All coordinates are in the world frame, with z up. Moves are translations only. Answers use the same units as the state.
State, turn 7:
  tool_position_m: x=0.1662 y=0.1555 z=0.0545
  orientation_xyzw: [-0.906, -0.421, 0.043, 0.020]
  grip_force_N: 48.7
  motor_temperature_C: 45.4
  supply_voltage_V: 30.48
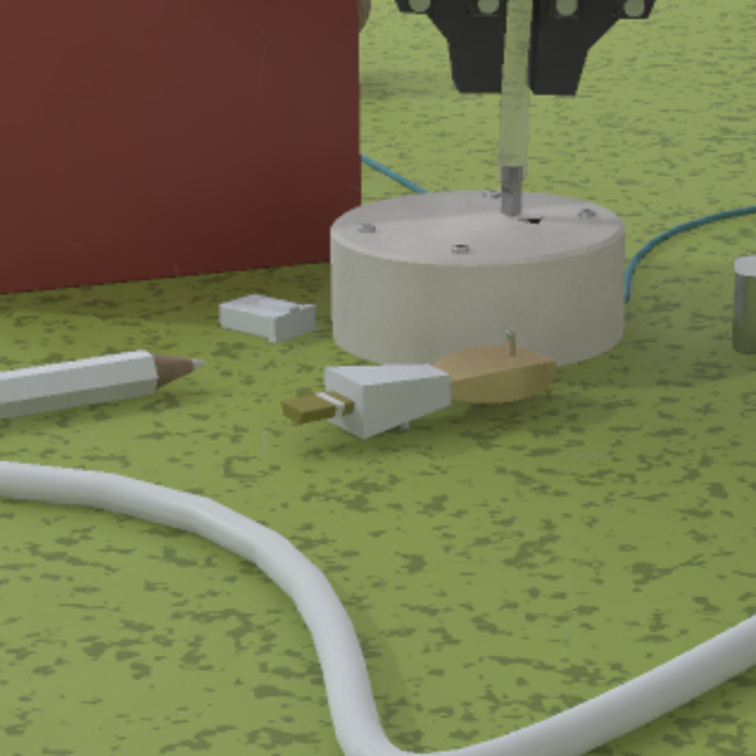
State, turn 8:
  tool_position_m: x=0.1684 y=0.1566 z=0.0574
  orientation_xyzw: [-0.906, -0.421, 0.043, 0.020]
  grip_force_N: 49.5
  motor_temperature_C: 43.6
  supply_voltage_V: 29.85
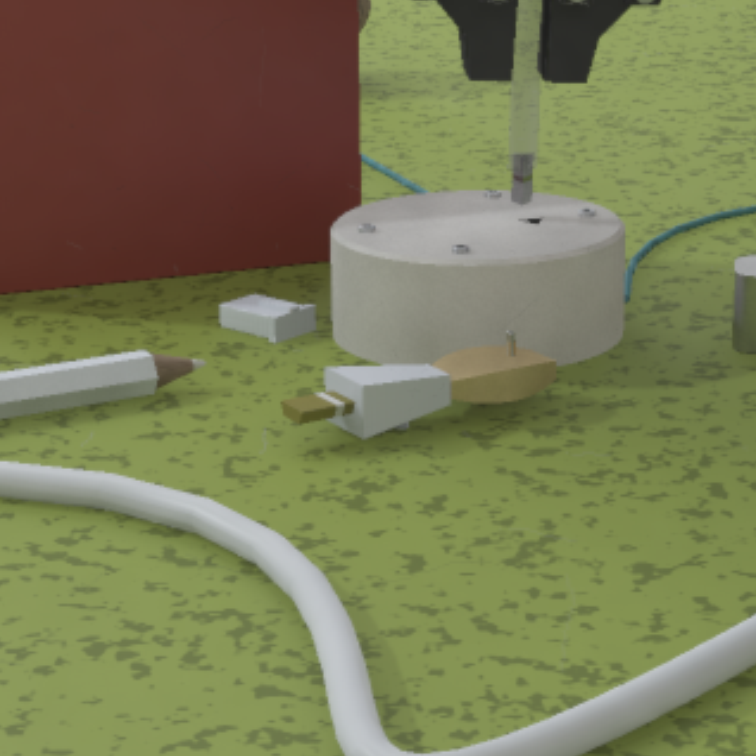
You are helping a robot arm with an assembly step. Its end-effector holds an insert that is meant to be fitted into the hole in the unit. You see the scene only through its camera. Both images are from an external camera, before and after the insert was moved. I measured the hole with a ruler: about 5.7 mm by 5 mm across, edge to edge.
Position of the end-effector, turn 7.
x=0.1662 y=0.1555 z=0.0545
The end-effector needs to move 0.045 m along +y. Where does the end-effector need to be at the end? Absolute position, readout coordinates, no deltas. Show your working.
Now at x=0.1684 y=0.1566 z=0.0574
Move by x=0.0000 y=0.0450 z=0.0000
x: 0.1684 + 0.0000 = 0.1684
y: 0.1566 + 0.0450 = 0.2016
z: 0.0574 + 0.0000 = 0.0574
=> x=0.1684 y=0.2016 z=0.0574
